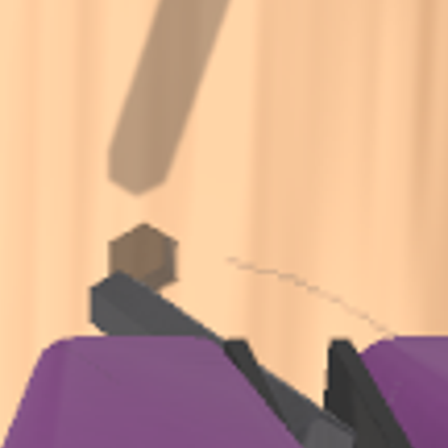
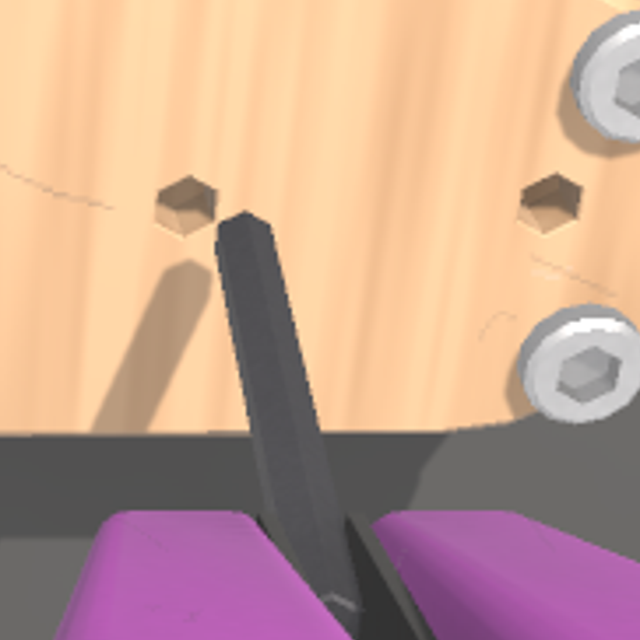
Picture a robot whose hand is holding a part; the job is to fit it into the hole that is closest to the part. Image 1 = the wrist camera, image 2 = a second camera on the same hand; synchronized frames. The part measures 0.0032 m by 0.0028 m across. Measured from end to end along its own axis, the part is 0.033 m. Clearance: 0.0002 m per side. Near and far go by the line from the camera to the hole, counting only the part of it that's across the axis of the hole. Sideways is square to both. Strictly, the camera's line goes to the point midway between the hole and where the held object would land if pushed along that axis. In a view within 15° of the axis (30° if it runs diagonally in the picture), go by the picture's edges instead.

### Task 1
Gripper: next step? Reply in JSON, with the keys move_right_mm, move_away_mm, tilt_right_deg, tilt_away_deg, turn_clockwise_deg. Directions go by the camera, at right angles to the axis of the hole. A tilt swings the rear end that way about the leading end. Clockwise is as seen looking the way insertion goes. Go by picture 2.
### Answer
{"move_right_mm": -2.3, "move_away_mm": 0.2, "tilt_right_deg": 3, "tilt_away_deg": 0, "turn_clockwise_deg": 0}
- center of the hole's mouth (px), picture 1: (144, 260)
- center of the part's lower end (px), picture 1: (117, 303)
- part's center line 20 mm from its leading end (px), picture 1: (224, 384)
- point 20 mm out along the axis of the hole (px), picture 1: (225, 344)
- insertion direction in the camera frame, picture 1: [0.00, -0.20, 0.98]
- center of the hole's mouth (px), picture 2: (186, 208)
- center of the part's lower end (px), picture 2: (242, 235)
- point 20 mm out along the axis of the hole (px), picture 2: (245, 397)
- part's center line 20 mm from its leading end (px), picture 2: (288, 447)
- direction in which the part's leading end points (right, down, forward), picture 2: [0.05, -0.57, 0.82]
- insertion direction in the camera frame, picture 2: [0.00, -0.55, 0.83]
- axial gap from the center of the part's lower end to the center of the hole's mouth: 5.3 mm
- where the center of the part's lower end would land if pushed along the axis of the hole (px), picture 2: (226, 190)
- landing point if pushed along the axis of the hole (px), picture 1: (100, 282)

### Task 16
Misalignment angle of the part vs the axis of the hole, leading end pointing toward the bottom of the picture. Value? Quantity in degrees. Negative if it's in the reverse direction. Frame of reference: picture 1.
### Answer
2
